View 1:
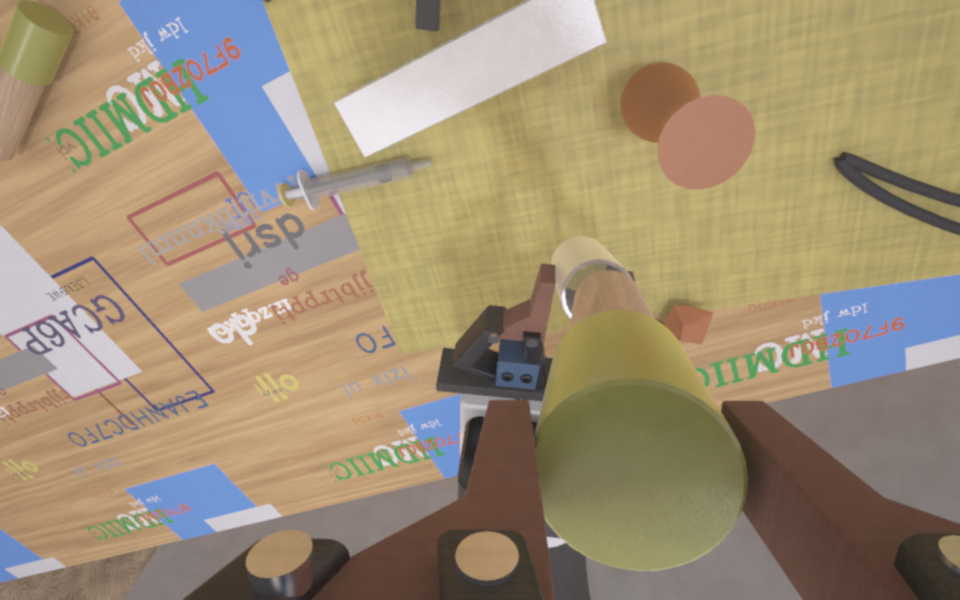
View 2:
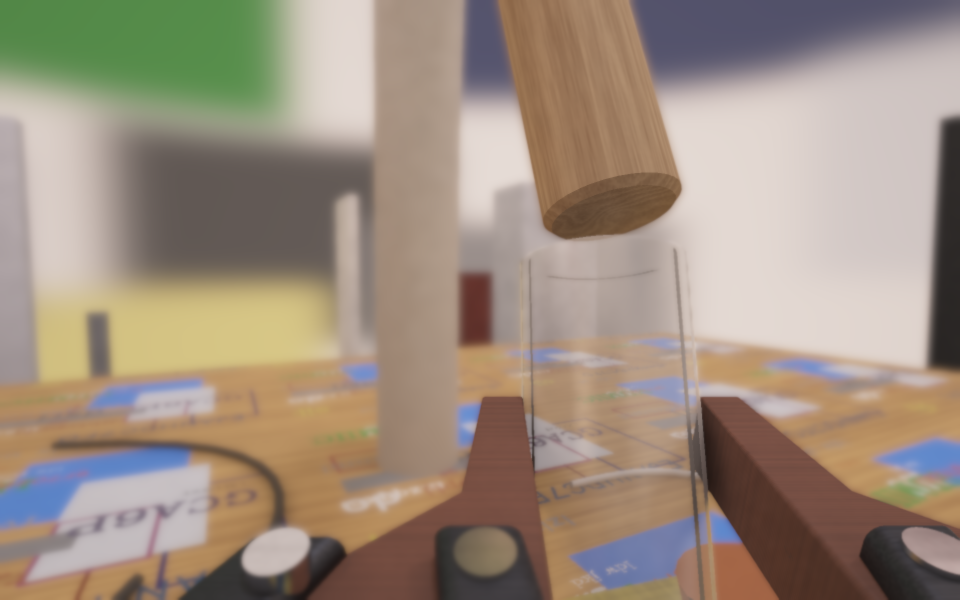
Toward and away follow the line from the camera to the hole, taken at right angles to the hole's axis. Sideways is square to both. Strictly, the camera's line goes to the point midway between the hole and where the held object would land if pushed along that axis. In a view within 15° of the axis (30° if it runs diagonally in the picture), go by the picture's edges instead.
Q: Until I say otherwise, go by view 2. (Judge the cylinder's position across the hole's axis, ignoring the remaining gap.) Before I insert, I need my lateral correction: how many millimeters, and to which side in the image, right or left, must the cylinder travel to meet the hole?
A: 1.9 mm, left
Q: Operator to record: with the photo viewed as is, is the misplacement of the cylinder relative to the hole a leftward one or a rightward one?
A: Rightward
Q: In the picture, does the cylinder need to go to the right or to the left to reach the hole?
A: It needs to go to the left.
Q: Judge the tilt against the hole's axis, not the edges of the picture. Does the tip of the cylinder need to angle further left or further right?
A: Further left
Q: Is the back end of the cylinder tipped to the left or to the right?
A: left
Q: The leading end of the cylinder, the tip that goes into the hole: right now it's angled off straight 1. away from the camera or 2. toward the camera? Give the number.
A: 2
